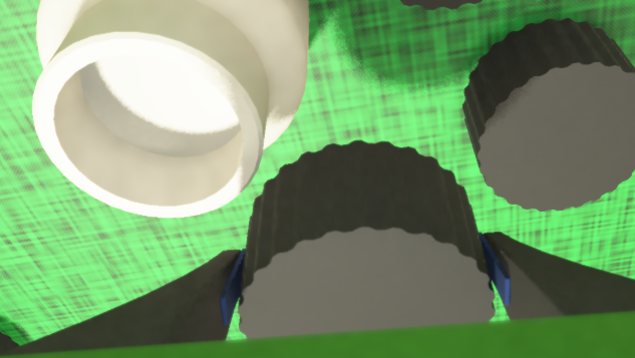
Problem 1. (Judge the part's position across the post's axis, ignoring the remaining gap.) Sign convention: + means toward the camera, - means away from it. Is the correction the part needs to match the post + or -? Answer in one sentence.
The correction is +.
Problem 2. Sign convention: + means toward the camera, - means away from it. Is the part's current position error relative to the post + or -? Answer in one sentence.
The error is -.
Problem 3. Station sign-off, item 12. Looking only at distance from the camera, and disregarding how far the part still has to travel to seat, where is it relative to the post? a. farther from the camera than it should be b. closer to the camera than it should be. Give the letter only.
a
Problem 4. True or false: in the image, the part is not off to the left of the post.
True
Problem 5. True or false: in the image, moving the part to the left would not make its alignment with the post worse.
True
